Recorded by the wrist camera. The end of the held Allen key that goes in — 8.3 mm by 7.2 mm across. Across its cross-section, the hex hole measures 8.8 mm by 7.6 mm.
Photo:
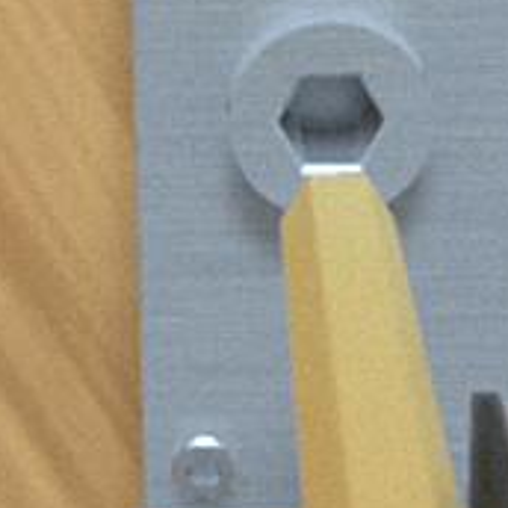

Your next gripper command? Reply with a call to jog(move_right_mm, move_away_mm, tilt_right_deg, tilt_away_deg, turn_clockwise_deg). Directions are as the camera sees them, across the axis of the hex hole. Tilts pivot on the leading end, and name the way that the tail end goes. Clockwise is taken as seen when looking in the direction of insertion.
jog(0.8, -0.7, 0, 0, -1)

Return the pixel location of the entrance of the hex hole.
(331, 122)

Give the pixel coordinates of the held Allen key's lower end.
(336, 218)

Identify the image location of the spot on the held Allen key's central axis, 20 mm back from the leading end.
(353, 323)

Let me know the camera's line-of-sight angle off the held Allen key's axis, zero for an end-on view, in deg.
20

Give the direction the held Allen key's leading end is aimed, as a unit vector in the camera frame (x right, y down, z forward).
[0.00, -0.27, 0.96]

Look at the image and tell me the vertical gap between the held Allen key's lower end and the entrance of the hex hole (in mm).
21

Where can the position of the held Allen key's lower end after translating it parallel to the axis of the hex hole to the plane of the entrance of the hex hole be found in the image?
(323, 132)

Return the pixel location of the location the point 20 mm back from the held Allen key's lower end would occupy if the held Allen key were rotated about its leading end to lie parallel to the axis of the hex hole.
(353, 323)
